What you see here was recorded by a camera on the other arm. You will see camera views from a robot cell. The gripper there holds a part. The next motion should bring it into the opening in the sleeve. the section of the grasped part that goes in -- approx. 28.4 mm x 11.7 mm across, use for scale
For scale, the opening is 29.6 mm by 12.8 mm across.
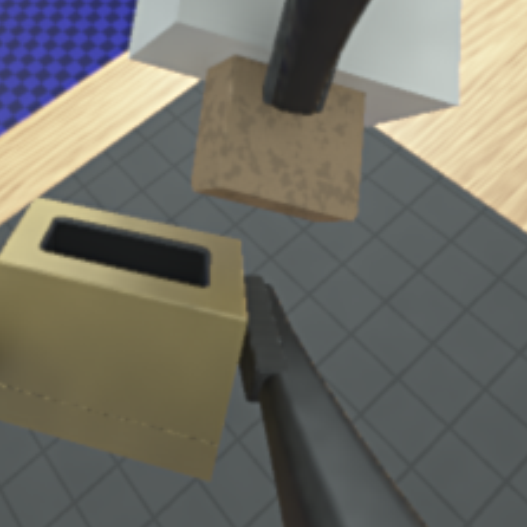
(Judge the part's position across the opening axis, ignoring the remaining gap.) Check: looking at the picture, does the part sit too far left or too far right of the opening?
Too far right

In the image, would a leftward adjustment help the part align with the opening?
Yes

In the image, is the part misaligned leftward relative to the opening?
No

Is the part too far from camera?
Yes

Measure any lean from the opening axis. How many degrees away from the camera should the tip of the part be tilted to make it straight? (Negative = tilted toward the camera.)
34°

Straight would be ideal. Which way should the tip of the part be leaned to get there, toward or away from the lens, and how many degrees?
Away from the lens, 34°
